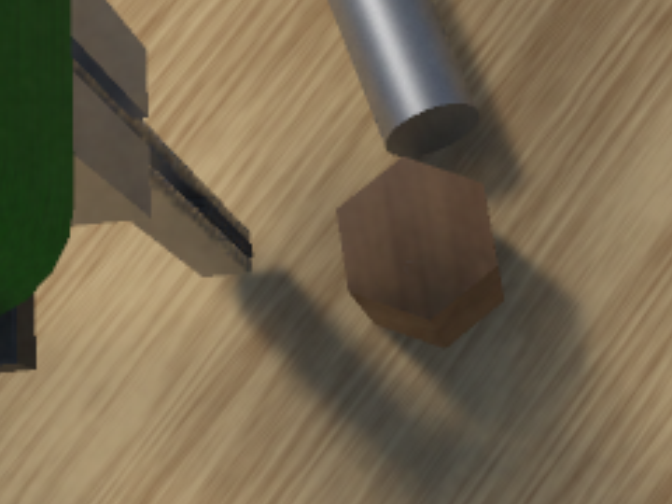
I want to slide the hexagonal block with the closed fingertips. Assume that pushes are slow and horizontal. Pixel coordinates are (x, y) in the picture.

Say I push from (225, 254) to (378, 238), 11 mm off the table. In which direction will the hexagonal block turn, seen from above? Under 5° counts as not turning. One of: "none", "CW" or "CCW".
CW
